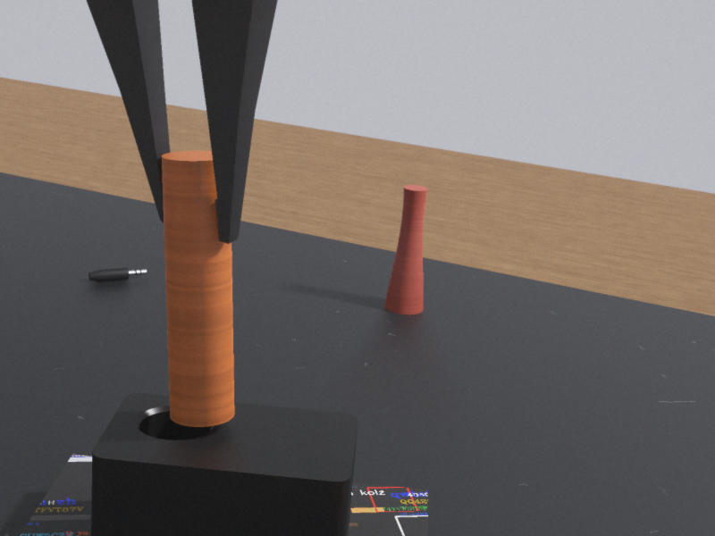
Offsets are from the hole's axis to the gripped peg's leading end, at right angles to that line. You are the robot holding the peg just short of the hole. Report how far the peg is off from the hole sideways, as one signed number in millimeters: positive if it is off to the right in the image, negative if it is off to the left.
+10.1 mm
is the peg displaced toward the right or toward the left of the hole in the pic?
toward the right
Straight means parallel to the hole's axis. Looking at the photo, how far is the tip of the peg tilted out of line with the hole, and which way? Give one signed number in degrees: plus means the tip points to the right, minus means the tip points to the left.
4°
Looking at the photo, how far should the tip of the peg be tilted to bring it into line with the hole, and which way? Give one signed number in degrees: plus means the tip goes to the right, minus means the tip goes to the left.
-4°
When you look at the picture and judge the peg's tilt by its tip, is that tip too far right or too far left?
The tip is too far right.
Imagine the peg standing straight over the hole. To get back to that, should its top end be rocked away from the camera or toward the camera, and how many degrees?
Toward the camera, 4 degrees.
